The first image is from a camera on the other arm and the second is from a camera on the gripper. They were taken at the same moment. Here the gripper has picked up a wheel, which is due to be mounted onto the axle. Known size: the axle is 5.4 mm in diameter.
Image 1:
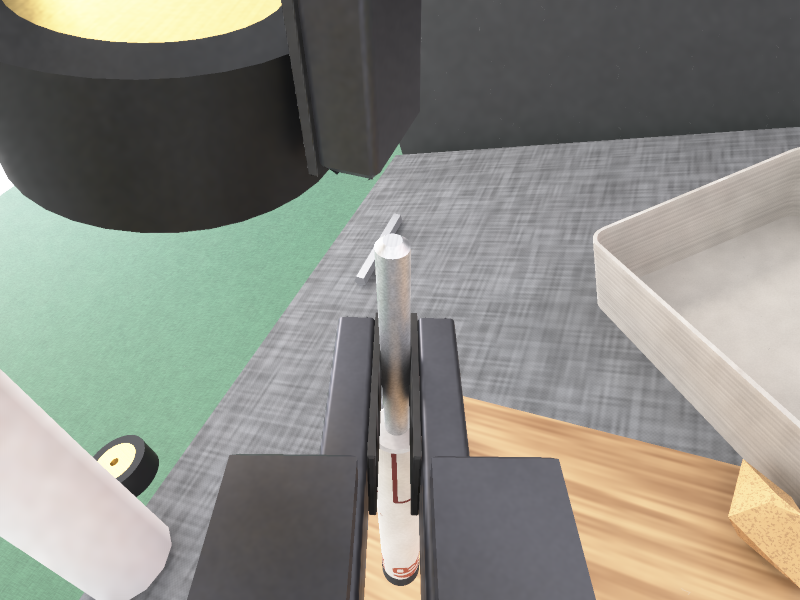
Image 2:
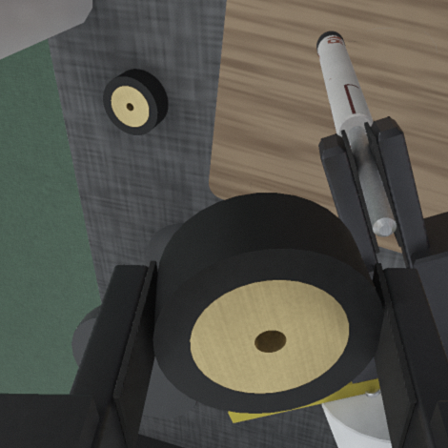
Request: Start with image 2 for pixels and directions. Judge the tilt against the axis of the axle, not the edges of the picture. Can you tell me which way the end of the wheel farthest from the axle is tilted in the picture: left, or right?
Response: Right
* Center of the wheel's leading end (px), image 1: (183, 127)
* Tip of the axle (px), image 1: (392, 240)
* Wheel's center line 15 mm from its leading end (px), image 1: (159, 14)
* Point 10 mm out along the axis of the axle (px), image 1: (391, 183)
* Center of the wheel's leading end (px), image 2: (259, 277)
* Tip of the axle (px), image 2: (385, 230)
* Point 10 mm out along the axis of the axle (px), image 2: (393, 256)
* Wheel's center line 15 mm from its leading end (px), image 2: (268, 327)
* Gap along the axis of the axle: 14.2 mm
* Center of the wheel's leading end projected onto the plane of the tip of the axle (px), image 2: (260, 239)
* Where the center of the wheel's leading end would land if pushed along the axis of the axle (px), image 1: (210, 210)

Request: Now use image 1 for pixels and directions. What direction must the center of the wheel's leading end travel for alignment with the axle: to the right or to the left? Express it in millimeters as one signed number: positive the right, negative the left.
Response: 25.8

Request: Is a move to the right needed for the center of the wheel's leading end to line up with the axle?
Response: Yes
